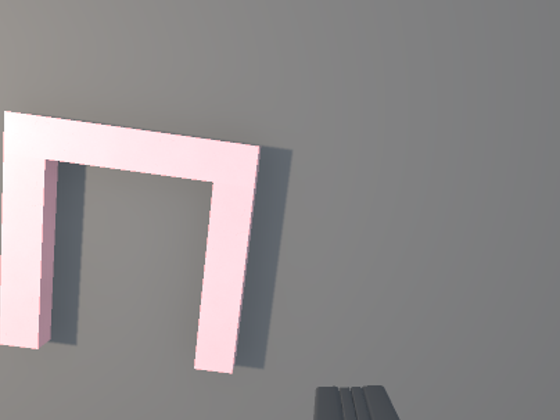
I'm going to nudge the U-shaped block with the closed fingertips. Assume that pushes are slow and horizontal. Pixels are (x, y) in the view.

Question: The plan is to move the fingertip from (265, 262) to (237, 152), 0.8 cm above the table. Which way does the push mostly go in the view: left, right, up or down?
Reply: up

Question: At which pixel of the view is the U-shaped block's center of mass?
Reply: (130, 222)

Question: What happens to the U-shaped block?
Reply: It slides, and turns counterclockwise by about 10° (seen from above).
